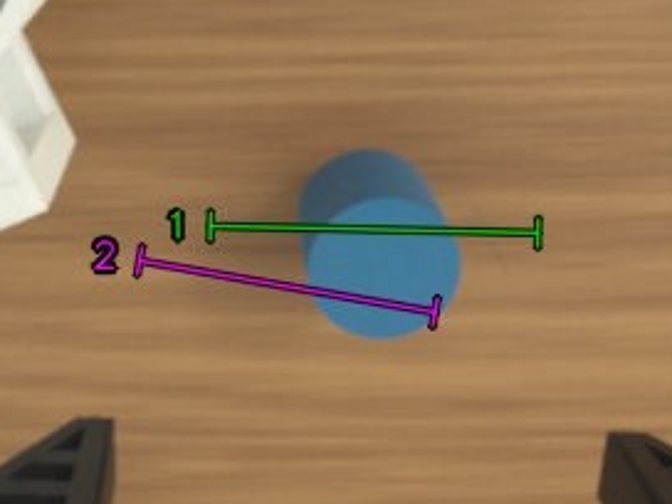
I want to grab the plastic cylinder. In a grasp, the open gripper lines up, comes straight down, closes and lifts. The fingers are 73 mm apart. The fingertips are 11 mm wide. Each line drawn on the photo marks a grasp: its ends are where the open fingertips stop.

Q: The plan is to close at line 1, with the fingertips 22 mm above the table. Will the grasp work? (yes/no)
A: yes
